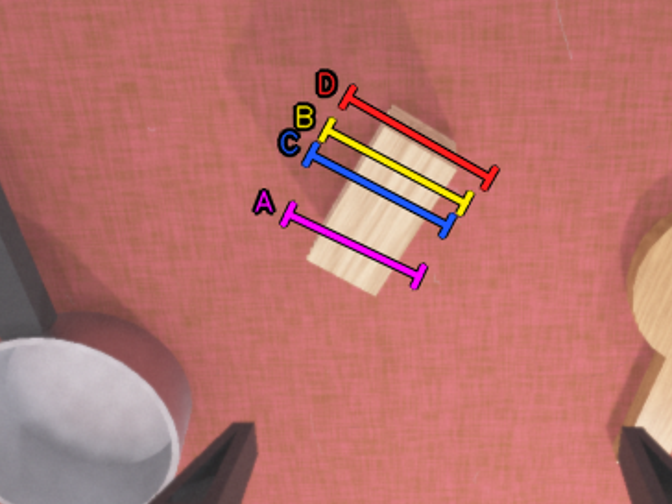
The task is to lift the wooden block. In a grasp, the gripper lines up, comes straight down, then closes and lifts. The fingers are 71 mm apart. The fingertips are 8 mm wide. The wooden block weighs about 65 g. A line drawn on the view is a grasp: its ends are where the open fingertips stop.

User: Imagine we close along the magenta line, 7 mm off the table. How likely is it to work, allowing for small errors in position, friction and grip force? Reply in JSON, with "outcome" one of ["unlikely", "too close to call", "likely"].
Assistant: {"outcome": "likely"}
